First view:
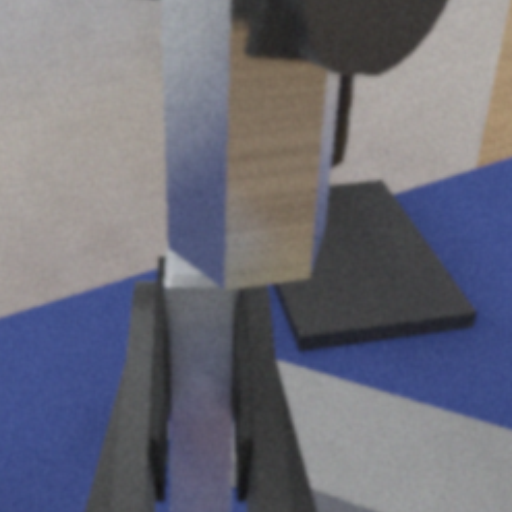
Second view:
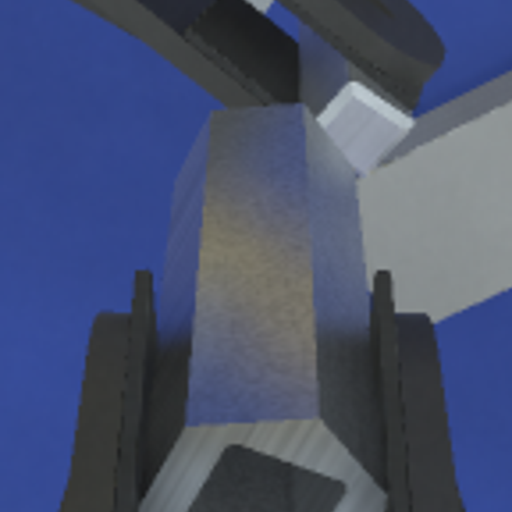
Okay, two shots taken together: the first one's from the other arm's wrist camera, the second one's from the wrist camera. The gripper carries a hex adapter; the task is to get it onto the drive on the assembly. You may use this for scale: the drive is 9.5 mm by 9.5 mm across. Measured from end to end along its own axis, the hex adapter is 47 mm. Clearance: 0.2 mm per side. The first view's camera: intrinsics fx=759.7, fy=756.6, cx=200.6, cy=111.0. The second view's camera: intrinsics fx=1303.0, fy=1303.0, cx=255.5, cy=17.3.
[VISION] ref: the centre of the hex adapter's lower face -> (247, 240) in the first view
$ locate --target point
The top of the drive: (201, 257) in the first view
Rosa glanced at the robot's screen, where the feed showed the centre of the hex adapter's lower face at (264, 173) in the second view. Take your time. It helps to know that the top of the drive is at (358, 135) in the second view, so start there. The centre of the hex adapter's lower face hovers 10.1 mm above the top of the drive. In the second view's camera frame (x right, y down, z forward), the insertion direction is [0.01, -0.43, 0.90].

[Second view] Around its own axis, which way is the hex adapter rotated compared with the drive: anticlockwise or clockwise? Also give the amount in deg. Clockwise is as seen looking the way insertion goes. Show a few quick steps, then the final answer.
Across its leading end, its midline runs from (192, 144) to (334, 201)
Matched to the drive, that would run from (201, 132) to (325, 213)
So it's rolled about 12° anticlockwise
Answer: 12° anticlockwise

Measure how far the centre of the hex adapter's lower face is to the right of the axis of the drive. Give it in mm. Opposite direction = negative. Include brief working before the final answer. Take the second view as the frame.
Leading end at (264, 173), drive at (358, 135)
Gap along the axis ≈ 10.1 mm
Pushed straight on, it lands at (264, 126)
Its miss has a component of 93.5 px to the left
Scale that way ≈ 8.8 px/mm
Offset = 93.5 / 8.8 = 10.6 mm
Answer: -10.6

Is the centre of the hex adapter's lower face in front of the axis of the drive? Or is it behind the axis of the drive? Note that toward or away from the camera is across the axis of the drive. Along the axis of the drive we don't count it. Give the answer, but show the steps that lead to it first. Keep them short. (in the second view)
The second view: leading end at (264, 173), drive at (358, 135)
The first view: leading end at (247, 240), drive at (201, 257)
Let g be the gap along the axis, d the offset away from the second view's camera, and s the offset to the right in the second view
s ≈ -10.6 mm
In the second view it looks 2.9 mm out along the axis: 0.51 g + 0.86 d + 0.06 s = 2.9
In the first view it looks 2.0 mm out along the axis: 0.78 g + 0.41 d + 0.48 s = 2.0
Solving: g = 10.1 mm, d = -1.9 mm
Answer: In front
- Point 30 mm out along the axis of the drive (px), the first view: (201, 54)
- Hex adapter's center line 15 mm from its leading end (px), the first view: (251, 130)
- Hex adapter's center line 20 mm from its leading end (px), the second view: (263, 288)
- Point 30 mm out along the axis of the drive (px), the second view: (379, 298)
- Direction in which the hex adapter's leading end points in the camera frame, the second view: [0.01, -0.43, 0.90]
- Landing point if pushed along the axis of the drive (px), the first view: (245, 304)
